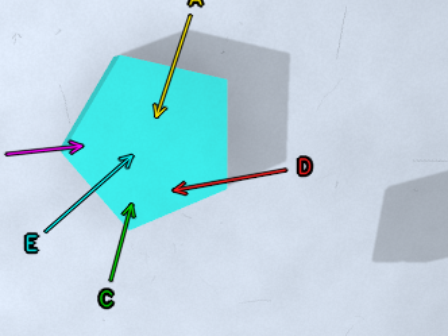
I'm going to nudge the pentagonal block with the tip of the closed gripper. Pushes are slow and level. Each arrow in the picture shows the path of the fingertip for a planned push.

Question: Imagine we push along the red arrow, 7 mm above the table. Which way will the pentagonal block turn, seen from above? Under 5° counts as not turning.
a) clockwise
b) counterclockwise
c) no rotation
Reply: a
